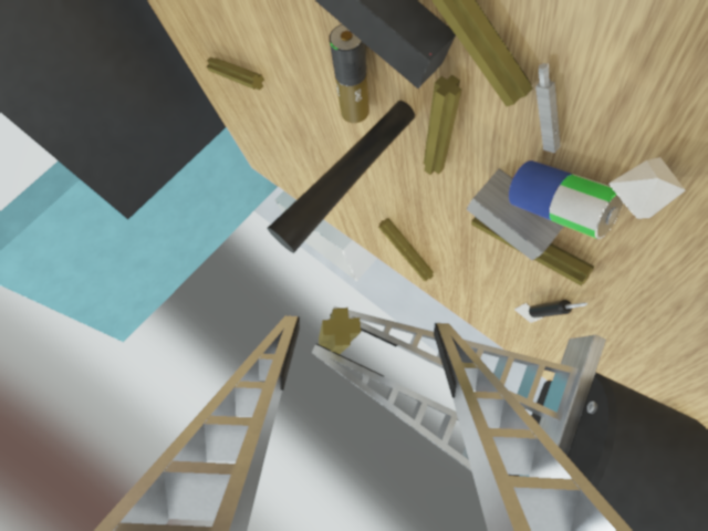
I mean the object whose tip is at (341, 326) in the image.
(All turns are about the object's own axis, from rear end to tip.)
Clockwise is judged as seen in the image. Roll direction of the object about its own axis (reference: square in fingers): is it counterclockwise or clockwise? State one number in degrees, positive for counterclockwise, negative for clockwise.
29

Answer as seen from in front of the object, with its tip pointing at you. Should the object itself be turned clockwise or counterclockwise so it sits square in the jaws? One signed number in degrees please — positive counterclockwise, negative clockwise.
-29

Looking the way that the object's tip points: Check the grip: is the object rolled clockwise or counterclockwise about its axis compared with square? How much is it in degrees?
clockwise, 29°

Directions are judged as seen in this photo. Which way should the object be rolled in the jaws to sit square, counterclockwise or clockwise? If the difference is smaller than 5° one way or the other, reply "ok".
clockwise
